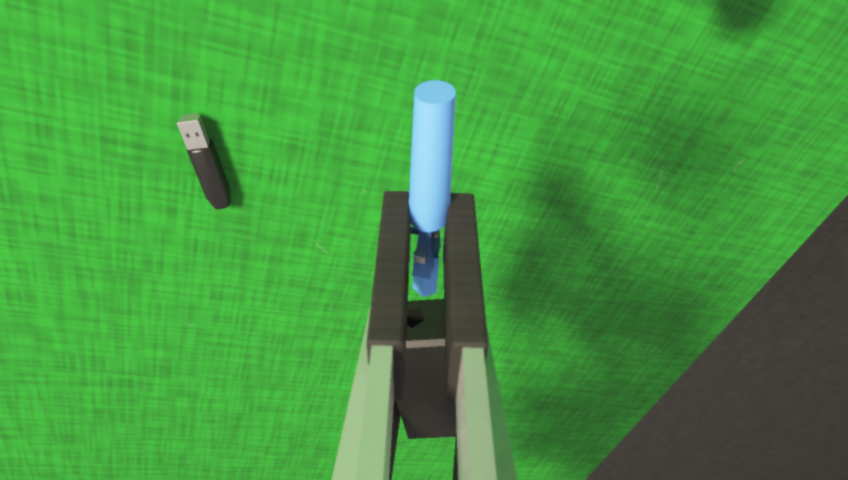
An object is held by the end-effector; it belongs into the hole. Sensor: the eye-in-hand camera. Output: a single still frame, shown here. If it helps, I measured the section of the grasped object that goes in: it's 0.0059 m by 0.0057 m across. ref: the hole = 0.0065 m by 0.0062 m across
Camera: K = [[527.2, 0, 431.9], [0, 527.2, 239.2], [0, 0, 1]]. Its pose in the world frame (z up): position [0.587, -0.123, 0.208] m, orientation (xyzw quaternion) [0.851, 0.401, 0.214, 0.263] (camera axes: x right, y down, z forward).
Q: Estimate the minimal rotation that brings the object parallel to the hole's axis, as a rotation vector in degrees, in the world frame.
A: [0, -1, 8]

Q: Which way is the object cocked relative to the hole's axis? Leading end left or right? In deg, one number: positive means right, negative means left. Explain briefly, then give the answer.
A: Leading end at (425, 288)
50 mm back along its center line: (434, 106)
If it were straight, that would be at (393, 107)
The difference has a component of 40.7 px right
At about 5.62 px/mm, that's 40.7 / 5.62 = 7.2 mm
Its tail end leans asin(7.2 / 50) = 8° that way, so its leading end points left
Answer: -8

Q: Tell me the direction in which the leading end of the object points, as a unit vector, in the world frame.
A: [0.78, -0.61, -0.11]

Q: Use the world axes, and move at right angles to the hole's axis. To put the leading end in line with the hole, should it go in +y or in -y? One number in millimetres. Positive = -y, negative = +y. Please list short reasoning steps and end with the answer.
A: Move right ≈ -4.6 mm, along [0.49, 0.87, -0.01]
Move away from the camera ≈ 0.6 mm, along [-0.08, 0.04, -1.00]
y: -4.6 × 0.87 + 0.6 × 0.04 = -4.0 mm
Answer: 4.0

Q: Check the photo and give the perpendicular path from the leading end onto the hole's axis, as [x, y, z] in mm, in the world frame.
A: [-2.3, -4.0, -0.6]

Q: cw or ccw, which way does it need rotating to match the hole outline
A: ccw

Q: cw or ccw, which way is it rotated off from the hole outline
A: cw
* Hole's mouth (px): (412, 317)
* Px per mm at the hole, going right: 3.9
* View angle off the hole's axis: 38 degrees
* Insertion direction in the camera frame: [0.11, 0.70, 0.70]
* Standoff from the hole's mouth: 11.2 mm
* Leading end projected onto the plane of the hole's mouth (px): (430, 315)
